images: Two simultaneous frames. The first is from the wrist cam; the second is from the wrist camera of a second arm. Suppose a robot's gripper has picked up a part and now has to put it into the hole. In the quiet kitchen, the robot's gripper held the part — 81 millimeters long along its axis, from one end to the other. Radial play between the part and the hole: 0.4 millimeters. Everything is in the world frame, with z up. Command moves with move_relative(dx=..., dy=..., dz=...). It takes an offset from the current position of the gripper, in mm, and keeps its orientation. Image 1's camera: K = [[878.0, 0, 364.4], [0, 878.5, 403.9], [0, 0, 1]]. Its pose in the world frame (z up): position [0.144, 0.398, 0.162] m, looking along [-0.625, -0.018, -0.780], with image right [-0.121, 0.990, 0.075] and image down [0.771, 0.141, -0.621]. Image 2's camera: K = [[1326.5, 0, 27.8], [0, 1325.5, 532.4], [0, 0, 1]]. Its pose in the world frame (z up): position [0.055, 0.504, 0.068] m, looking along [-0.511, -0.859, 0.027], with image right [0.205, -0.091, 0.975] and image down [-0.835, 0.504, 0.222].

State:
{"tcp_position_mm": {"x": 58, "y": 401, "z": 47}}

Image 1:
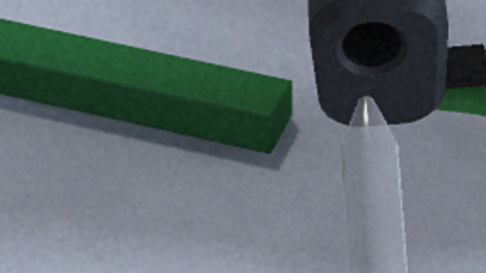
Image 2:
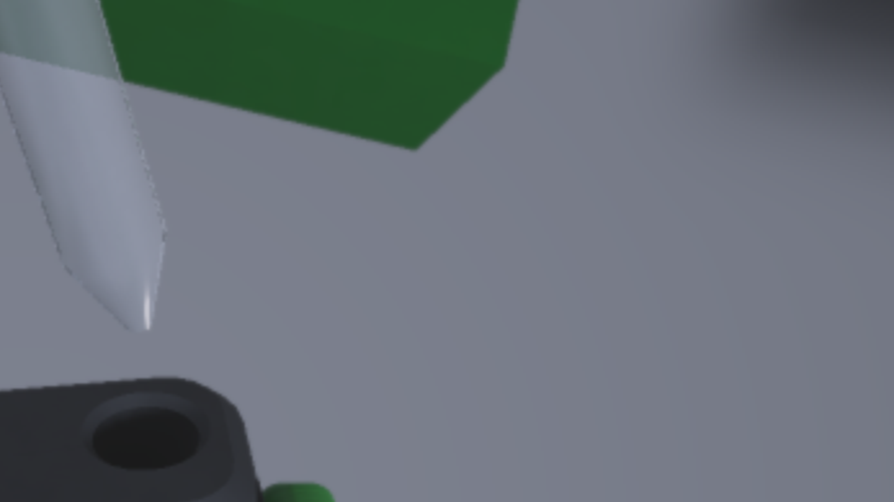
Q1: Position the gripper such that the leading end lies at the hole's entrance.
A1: move_relative(dx=-10, dy=0, dz=3)
